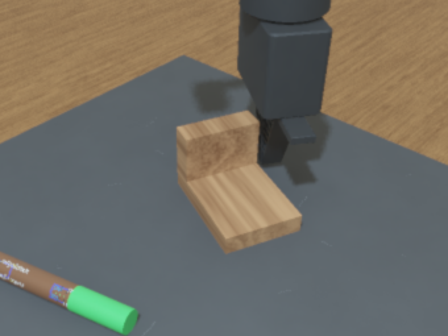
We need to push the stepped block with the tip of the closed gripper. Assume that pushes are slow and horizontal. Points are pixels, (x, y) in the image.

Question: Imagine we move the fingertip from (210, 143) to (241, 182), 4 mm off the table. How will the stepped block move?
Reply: It slides, and turns clockwise by about 25° (seen from above).
